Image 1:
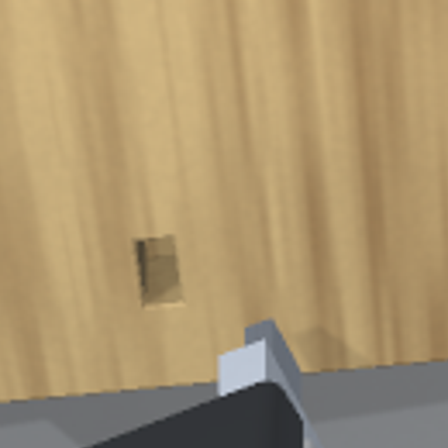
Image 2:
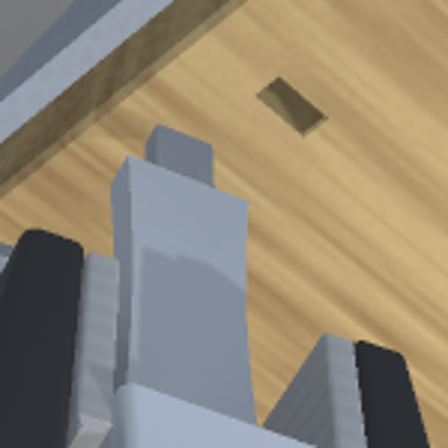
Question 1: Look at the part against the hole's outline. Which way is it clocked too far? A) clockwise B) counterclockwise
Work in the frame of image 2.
B
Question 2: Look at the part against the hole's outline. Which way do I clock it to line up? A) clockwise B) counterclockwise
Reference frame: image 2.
A
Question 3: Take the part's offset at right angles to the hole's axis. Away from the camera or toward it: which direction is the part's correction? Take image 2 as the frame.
Toward the camera.
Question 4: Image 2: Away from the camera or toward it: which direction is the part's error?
Away from the camera.
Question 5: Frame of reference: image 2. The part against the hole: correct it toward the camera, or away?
toward the camera
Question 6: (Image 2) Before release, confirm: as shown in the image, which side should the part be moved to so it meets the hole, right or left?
Right
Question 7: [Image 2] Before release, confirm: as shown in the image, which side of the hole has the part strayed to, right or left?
Left
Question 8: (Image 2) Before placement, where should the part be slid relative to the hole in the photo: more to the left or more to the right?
It should be slid more to the right.
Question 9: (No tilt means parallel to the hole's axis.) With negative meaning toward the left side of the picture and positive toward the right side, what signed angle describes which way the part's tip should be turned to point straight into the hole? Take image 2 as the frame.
+2.1°
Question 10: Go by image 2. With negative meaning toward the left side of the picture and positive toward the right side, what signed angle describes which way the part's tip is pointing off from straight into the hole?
-2.1°
